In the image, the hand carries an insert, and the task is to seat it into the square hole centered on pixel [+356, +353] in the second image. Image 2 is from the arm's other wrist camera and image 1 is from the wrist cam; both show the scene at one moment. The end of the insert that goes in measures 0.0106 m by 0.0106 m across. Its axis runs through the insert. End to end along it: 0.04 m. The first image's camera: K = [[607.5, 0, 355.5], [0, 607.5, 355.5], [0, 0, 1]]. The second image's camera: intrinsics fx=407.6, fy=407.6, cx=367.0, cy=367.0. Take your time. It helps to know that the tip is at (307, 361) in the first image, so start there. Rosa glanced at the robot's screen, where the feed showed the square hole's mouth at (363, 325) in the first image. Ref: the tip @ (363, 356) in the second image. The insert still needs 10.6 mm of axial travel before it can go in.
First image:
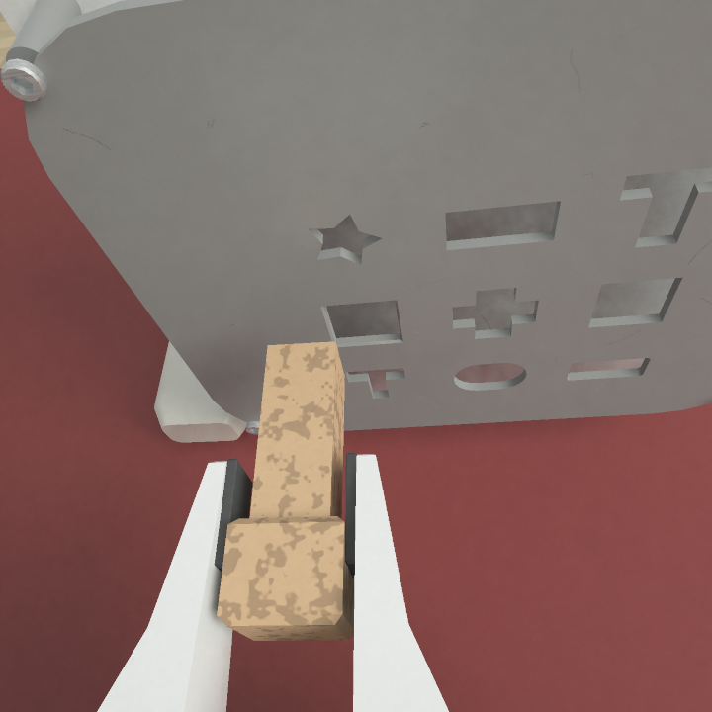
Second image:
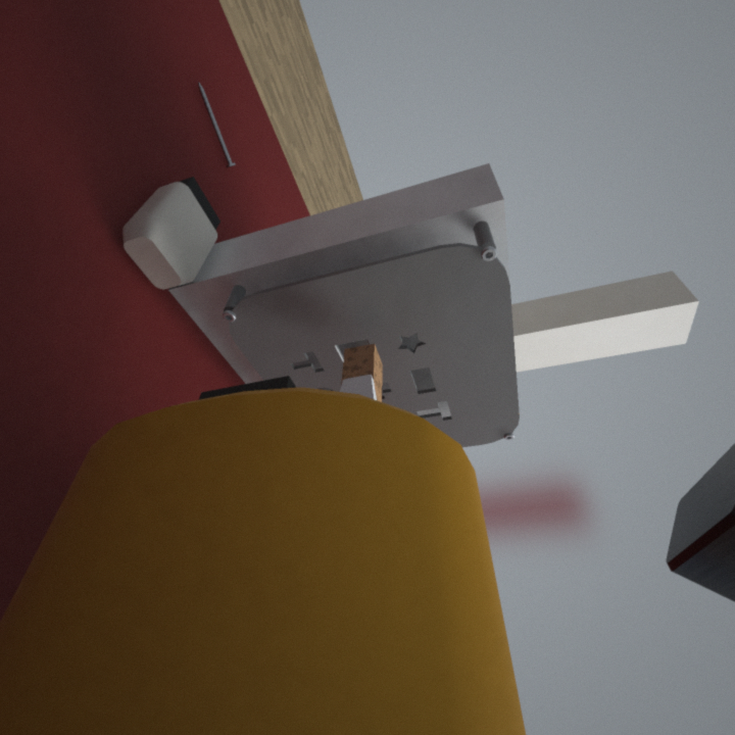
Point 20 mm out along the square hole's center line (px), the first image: (363, 428)
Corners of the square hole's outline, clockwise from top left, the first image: (323, 307), (394, 301), (400, 341), (335, 346)
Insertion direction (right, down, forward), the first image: [0.01, -0.85, 0.53]
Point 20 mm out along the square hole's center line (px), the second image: (353, 394)
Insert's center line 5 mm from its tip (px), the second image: (363, 367)
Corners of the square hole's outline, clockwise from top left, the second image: (336, 346), (366, 339), (375, 361), (346, 367)
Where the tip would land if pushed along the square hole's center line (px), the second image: (364, 335)
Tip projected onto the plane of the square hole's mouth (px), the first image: (311, 308)
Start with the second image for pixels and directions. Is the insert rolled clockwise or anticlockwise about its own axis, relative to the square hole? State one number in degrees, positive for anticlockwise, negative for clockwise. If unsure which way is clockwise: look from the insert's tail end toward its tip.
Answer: -2
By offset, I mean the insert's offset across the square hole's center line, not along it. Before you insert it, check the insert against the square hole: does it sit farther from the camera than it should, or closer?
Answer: Closer
